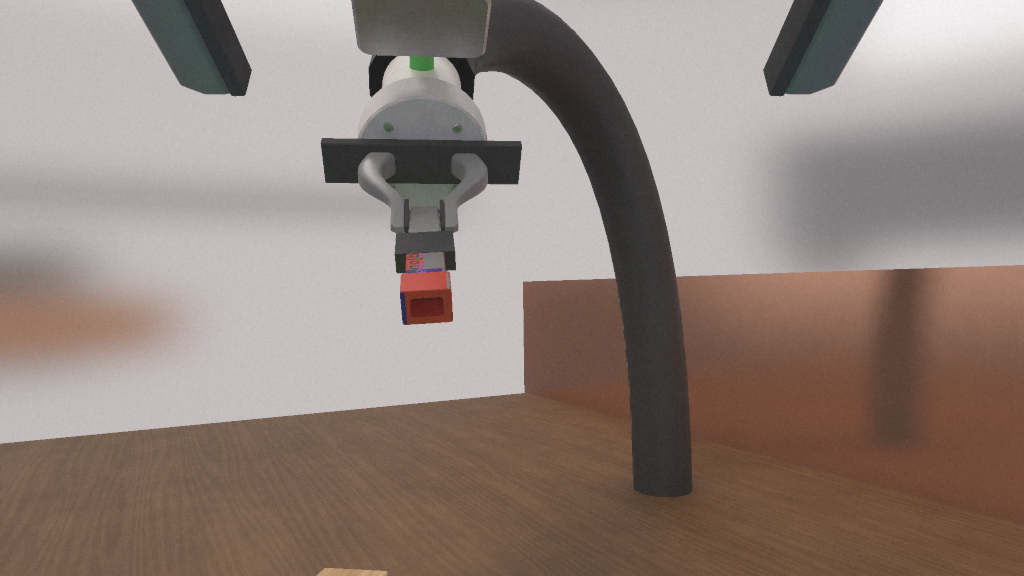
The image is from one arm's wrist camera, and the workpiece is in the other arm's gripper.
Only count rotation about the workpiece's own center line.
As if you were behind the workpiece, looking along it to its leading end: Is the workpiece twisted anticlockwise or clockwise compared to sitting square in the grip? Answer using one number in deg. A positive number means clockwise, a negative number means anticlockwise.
+3
